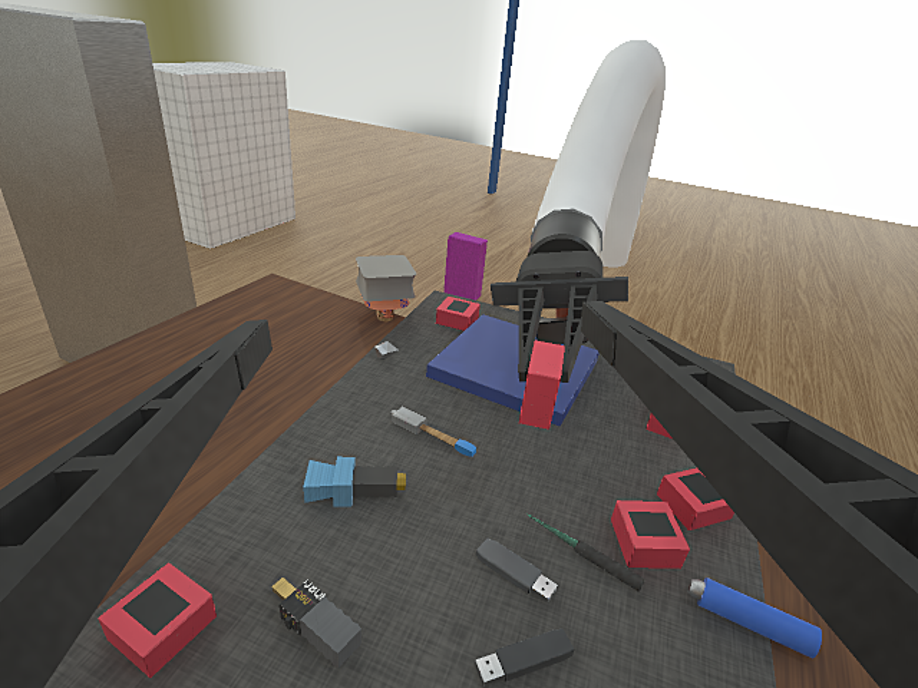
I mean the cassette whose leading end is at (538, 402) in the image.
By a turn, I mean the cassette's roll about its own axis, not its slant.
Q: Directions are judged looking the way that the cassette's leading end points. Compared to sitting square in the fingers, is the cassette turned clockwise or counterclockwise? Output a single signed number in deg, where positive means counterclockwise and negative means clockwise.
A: 14
